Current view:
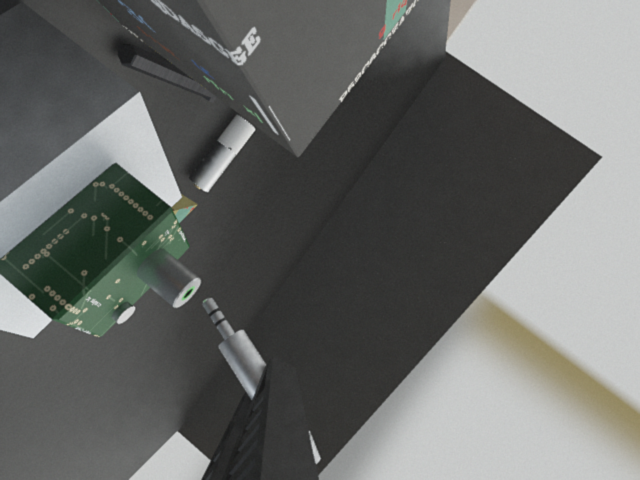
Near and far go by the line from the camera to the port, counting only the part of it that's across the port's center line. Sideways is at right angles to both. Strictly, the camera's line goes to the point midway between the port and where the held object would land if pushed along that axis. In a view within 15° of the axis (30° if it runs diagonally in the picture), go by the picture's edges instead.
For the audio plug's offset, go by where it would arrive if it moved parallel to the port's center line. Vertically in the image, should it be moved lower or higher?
Lower
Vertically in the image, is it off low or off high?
High
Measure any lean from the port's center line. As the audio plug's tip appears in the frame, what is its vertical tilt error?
Tip tilted up
